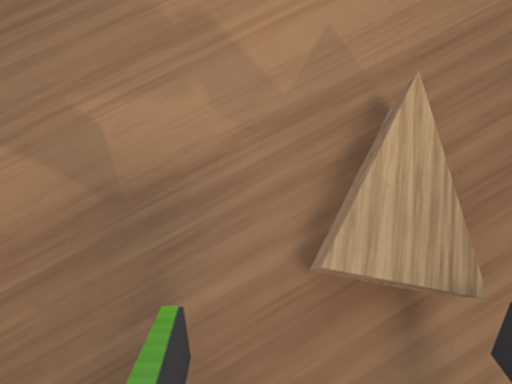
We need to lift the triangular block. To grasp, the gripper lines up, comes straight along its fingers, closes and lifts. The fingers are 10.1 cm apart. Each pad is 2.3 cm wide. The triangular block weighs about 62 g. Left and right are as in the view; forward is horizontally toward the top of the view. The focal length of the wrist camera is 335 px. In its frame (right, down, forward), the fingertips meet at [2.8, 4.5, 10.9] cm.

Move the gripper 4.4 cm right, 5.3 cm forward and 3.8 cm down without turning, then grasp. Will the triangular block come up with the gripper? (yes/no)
yes
